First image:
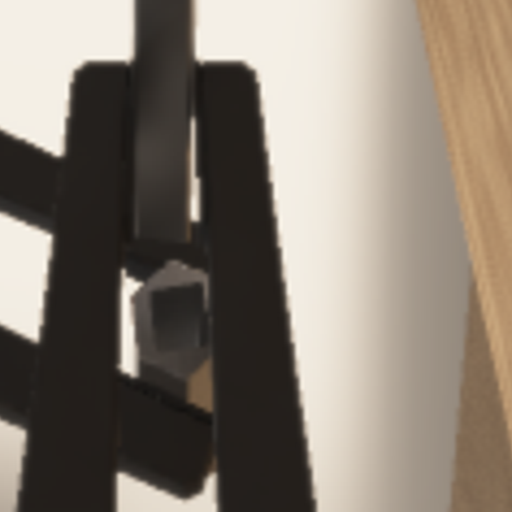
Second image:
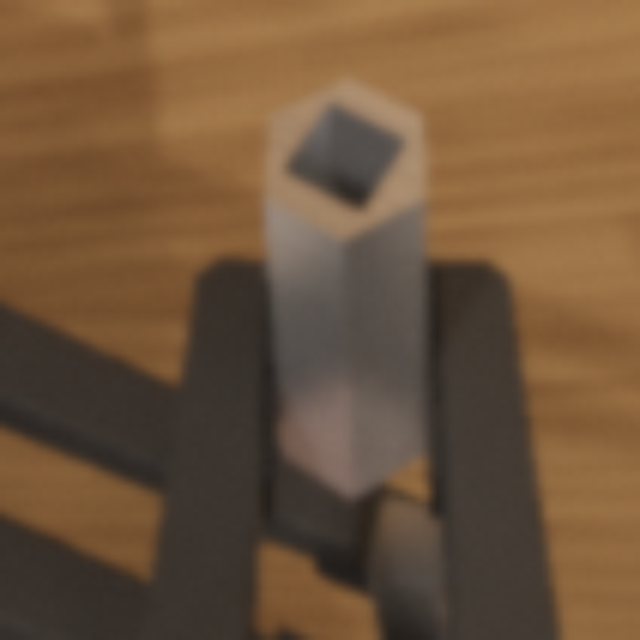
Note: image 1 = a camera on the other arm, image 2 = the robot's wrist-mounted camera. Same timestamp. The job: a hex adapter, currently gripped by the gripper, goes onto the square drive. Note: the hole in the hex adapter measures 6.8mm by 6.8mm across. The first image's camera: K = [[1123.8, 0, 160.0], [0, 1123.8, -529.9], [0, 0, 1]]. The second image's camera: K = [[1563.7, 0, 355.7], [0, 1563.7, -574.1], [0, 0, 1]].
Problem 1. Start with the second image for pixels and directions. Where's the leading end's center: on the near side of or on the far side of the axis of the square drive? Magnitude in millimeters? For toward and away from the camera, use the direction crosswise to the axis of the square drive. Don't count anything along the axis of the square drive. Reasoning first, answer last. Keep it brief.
The second image: leading end at (354, 414), square drive at (411, 544)
The first image: leading end at (180, 317), square drive at (163, 212)
Let g be the gap along the axis, d the offset away from the second image's camera, and s the offset to the right in the second image
s ≈ -2.8 mm
In the second image it looks 9.3 mm out along the axis: 0.46 g + 0.89 d + 0.02 s = 9.3
In the first image it looks 2.0 mm across the axis (right is positive): 0.85 d + 0.53 s = 2.0
Solving: g = 12.4 mm, d = 4.1 mm
=> 4.1 mm to the far side

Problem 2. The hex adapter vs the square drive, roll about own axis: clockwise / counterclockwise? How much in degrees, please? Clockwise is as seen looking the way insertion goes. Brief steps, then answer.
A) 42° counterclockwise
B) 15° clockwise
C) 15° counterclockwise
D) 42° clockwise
Across its leading end, its midline runs from (291, 376) to (419, 455)
Matched to the square drive, that would run from (283, 394) to (427, 435)
So it's rolled about 15° clockwise
=> B

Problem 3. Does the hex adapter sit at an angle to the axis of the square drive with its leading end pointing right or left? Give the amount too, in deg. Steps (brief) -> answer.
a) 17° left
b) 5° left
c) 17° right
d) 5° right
Leading end at (354, 414)
30 mm back along its center line: (346, 178)
If it were straight, that would be at (309, 170)
The difference has a component of 34.8 px right
At about 13.84 px/mm, that's 34.8 / 13.84 = 2.5 mm
Its back end leans asin(2.5 / 30) = 5° that way, so its leading end points left
=> b

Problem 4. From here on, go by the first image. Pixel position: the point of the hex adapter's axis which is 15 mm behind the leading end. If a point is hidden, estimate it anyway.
(179, 376)

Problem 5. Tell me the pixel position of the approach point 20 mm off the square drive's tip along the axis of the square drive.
(163, 313)

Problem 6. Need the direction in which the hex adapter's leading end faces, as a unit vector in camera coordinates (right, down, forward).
[-0.01, -0.87, -0.49]

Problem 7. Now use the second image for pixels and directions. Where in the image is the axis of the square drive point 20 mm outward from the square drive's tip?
(387, 400)

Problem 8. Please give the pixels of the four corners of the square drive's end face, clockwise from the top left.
(384, 496), (457, 513), (439, 596), (364, 576)

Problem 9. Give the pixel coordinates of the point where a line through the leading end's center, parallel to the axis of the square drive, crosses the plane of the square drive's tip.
(370, 500)

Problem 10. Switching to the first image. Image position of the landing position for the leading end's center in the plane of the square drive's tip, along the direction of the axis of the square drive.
(181, 252)
